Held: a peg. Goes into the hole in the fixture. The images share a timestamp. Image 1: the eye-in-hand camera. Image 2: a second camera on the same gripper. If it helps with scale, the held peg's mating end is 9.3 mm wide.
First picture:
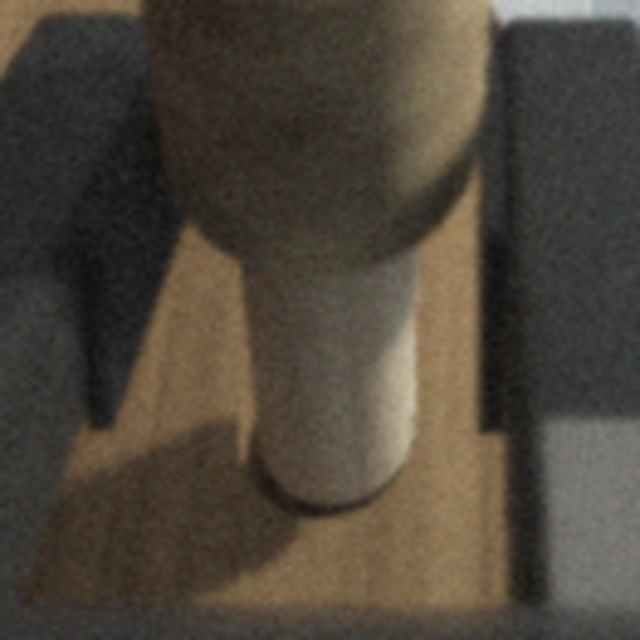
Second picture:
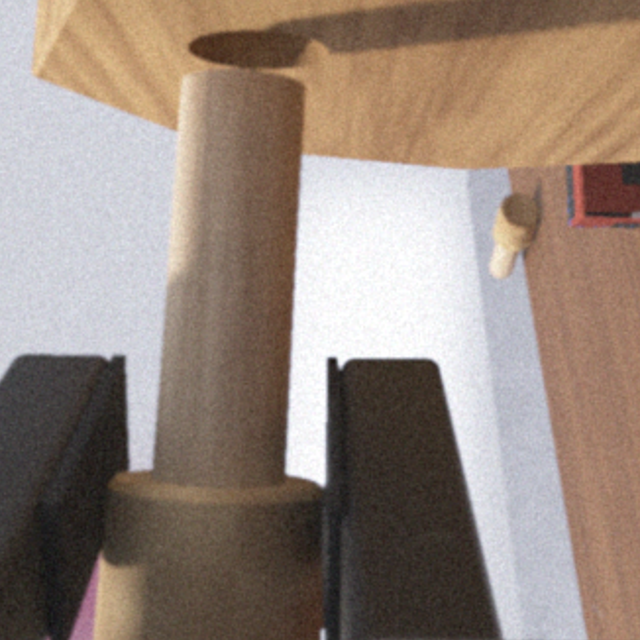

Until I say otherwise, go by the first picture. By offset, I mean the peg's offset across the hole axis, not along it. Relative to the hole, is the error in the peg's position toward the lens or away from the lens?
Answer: Toward the lens
